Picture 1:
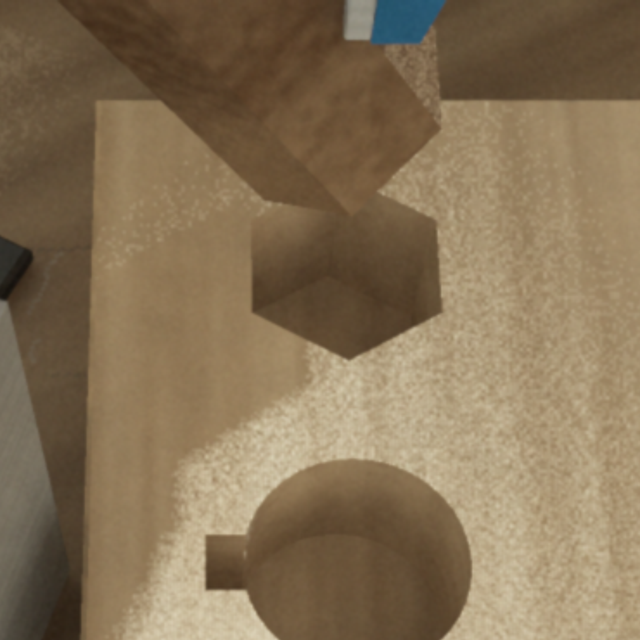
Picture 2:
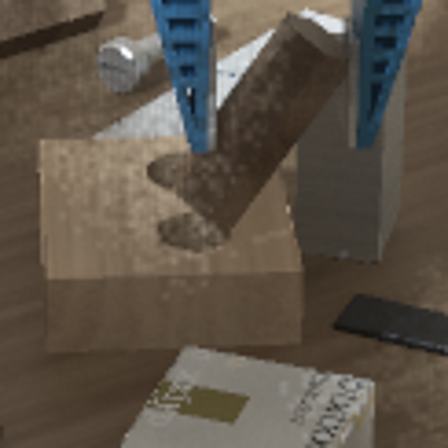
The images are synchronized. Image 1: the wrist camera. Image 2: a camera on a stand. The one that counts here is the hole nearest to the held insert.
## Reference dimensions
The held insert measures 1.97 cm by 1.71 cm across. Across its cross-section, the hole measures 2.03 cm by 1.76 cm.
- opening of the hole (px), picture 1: (345, 265)
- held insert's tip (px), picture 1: (347, 117)
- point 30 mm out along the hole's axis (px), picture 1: (386, 20)
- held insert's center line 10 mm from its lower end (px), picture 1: (289, 49)
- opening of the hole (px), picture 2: (195, 231)
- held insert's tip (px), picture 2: (201, 200)
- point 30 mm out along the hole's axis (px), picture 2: (197, 119)
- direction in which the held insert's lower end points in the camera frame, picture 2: [-0.57, 0.79, 0.23]
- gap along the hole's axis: 12 mm
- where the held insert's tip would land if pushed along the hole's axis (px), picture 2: (201, 245)
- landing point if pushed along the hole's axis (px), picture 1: (334, 205)

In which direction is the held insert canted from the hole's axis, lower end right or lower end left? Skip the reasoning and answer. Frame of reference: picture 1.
right

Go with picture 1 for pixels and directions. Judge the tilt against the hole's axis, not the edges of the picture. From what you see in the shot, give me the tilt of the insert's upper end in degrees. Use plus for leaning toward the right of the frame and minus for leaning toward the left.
-32.7°

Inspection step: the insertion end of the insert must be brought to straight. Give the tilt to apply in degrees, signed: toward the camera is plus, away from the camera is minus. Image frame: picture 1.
8.8°

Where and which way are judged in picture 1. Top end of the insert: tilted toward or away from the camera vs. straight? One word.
toward

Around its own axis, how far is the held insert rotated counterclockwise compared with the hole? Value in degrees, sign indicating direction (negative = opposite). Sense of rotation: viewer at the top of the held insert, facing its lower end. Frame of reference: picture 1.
0.0

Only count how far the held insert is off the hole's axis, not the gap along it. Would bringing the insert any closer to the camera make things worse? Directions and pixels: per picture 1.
No

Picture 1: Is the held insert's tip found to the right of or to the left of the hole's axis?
left

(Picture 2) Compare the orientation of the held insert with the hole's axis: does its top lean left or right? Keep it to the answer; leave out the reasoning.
right

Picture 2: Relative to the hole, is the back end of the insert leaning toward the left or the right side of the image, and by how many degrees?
Toward the right side, 33.3 degrees
